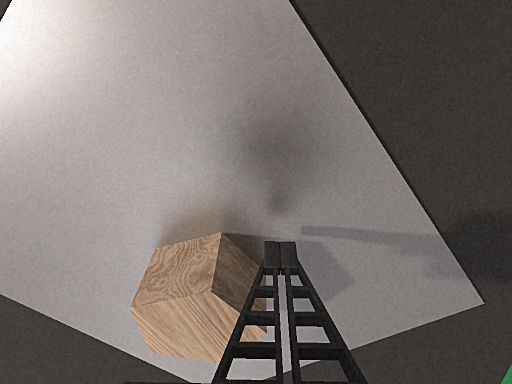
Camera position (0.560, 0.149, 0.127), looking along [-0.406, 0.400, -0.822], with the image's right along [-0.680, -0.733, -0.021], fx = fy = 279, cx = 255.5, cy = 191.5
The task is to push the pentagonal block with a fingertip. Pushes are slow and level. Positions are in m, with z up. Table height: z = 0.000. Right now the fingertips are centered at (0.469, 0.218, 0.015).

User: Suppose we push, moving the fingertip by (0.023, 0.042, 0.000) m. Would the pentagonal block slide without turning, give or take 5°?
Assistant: No

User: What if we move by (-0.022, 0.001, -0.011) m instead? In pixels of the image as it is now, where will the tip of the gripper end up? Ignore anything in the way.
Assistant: (299, 253)

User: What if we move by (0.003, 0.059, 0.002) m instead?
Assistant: (205, 289)

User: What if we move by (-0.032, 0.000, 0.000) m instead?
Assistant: (313, 273)
